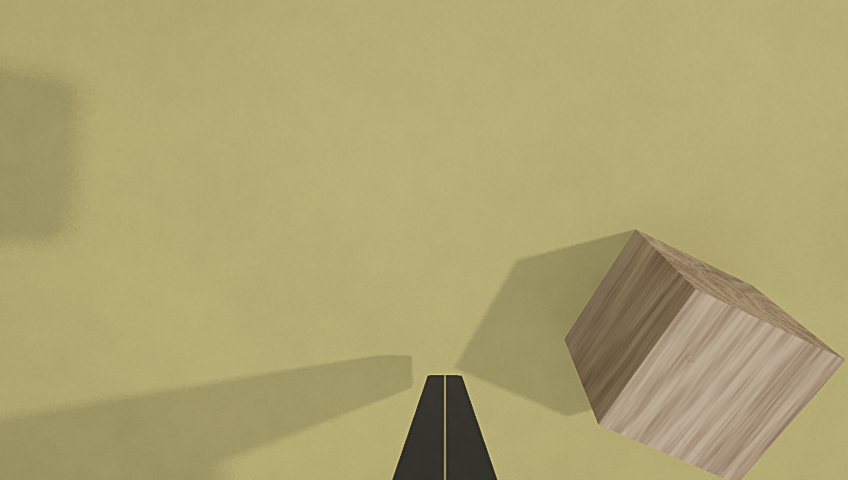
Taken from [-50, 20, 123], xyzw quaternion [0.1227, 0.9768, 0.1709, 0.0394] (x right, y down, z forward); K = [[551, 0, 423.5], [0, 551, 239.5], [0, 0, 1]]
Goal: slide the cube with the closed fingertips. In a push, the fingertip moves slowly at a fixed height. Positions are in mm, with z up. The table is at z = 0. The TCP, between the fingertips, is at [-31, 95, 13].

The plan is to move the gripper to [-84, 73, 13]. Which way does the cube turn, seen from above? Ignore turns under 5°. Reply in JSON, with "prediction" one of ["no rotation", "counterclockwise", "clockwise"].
{"prediction": "clockwise"}
